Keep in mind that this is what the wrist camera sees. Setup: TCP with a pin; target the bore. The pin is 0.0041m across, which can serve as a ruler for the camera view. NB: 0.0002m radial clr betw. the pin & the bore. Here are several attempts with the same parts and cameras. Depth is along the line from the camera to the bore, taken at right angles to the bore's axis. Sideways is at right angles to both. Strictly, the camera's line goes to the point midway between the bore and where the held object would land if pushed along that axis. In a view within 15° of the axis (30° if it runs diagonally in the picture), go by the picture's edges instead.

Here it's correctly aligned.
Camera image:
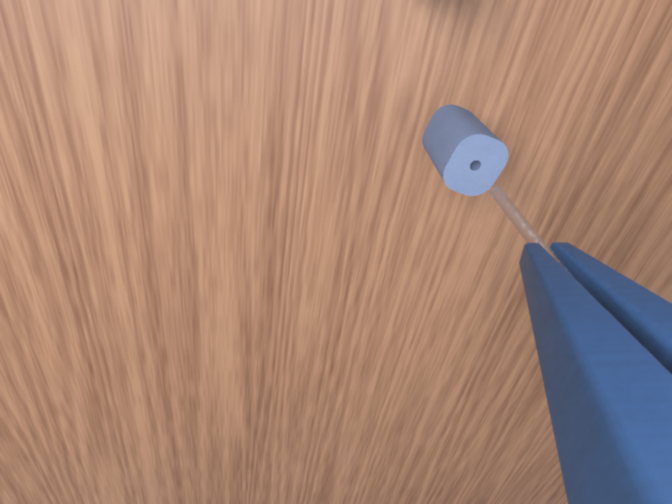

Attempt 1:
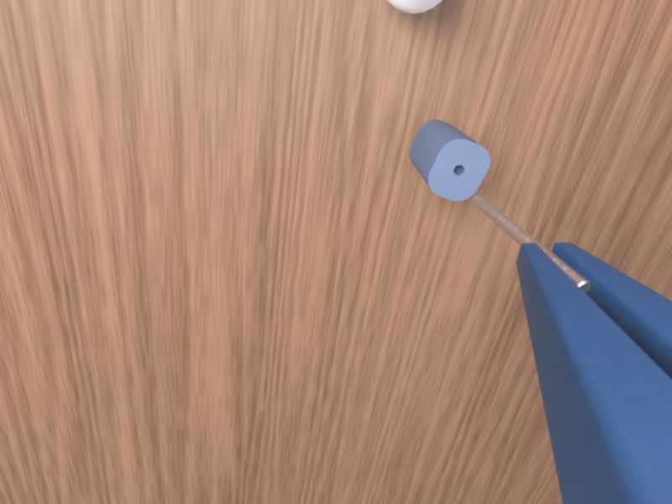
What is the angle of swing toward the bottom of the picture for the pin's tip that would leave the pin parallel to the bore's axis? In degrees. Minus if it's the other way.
2
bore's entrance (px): (458, 170)

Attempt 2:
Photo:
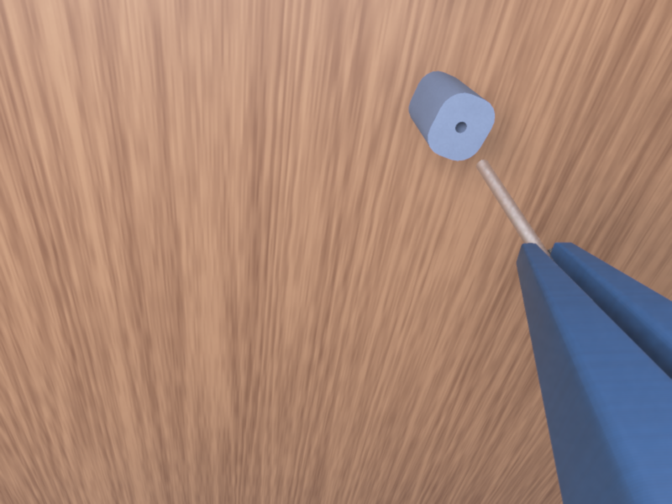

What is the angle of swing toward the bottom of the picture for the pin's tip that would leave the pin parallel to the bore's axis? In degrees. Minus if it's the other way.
19
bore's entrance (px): (461, 127)
